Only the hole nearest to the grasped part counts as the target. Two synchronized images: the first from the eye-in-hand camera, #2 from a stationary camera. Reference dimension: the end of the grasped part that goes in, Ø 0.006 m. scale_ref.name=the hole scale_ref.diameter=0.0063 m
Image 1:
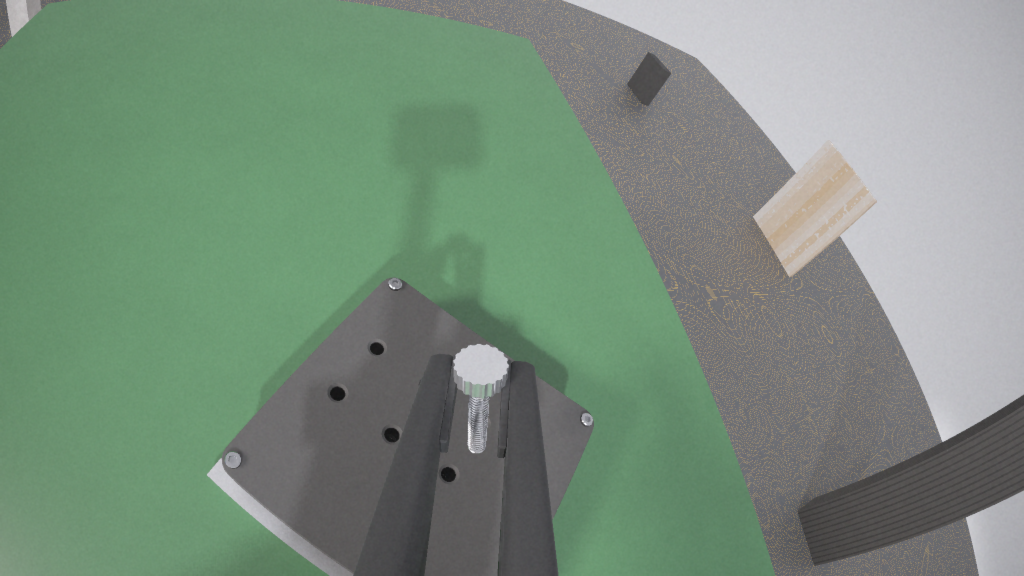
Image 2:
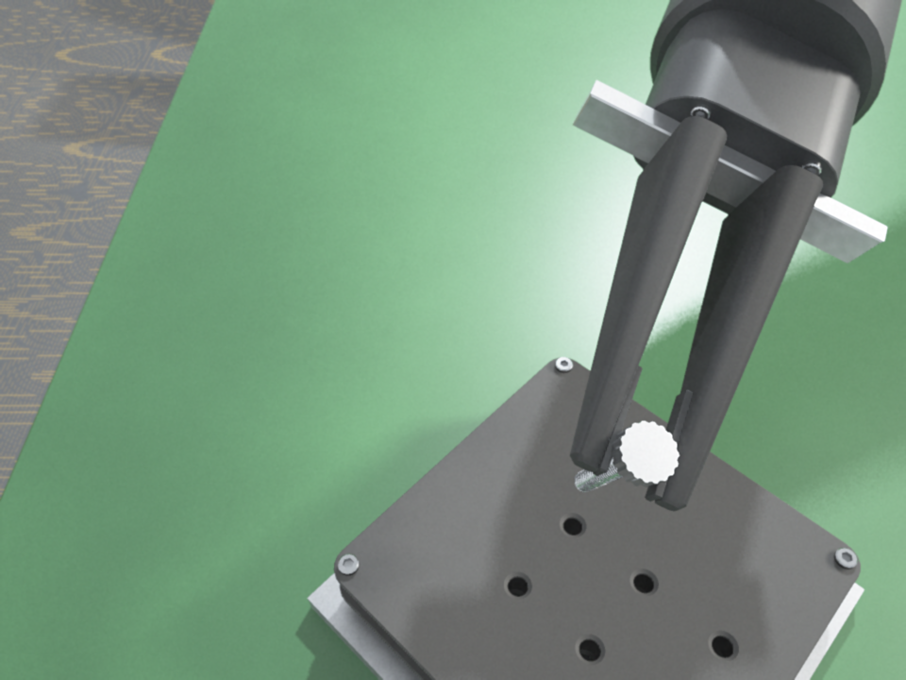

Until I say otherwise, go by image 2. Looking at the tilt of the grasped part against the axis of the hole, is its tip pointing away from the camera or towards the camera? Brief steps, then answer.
Tip at (583, 481)
30 mm back along its center line: (629, 461)
If it were straight, that would be at (599, 422)
The difference has a component of 24.2 px towards the camera
At about 3.39 px/mm, that's 24.2 / 3.39 = 7.1 mm
Its tail end leans asin(7.1 / 30) = 14° that way, so its tip points away from the camera
Answer: Away

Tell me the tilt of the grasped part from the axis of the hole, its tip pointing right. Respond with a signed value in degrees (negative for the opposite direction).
-18

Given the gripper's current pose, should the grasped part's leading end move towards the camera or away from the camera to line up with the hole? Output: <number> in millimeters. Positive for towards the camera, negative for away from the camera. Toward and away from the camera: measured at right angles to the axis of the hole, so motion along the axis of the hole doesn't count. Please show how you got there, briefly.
Image 2: tip at (583, 481), hole at (573, 525)
Image 1: tip at (476, 446), hole at (449, 473)
Let g be the gap along the axis, d the offset away from image 2's camera, and s the offset to the right in image 2
s ≈ -0.2 mm
In image 2 it looks 12.3 mm out along the axis: 0.46 g + 0.89 d = 12.3
In image 1 it looks 12.8 mm out along the axis: 0.33 g - 0.67 d - 0.66 s = 12.8
Solving: g = 32.4 mm, d = -2.9 mm
Answer: -2.9

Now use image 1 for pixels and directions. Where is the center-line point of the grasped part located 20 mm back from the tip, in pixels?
(478, 411)

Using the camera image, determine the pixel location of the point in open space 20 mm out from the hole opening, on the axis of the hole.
(464, 462)

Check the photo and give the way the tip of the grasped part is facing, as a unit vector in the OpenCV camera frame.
[-0.09, 0.78, 0.62]

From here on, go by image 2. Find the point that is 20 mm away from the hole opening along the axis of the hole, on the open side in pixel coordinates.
(580, 494)

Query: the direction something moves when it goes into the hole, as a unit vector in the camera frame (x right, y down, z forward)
[0.01, 0.64, 0.77]

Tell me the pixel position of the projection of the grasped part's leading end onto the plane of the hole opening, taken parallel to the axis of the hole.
(570, 533)

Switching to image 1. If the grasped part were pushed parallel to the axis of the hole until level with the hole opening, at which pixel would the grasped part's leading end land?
(450, 467)
